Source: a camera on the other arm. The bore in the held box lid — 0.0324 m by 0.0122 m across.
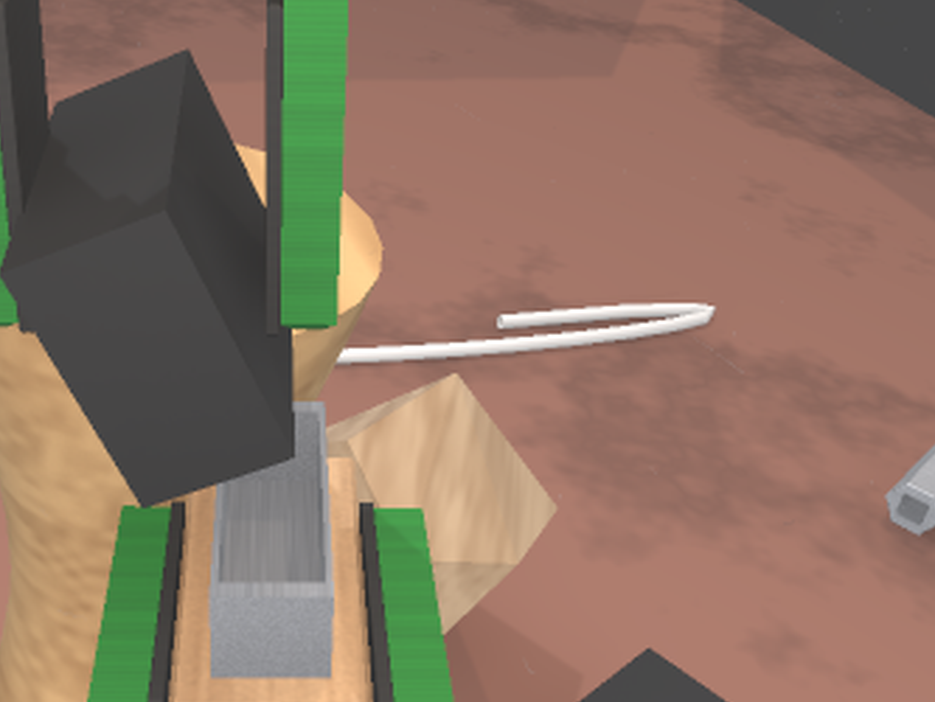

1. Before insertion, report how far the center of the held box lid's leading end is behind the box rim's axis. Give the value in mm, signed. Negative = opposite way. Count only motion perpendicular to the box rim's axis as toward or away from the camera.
7.5
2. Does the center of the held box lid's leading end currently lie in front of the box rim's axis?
No
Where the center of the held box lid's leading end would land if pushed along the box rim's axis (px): [225, 445]
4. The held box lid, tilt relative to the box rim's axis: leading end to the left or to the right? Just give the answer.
Right
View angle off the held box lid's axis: 59 degrees
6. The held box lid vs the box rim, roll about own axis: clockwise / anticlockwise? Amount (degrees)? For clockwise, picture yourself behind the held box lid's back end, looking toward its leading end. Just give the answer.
0 degrees
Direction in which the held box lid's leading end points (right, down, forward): [0.39, 0.78, 0.49]
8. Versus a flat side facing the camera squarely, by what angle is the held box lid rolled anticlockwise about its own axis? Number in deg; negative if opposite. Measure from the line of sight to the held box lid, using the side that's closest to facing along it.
-17
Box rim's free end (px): [272, 489]
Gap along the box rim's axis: 8.9 mm
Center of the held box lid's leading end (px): [224, 375]
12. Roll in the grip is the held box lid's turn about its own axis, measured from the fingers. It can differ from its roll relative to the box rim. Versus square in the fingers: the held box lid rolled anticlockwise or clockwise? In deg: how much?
0 degrees
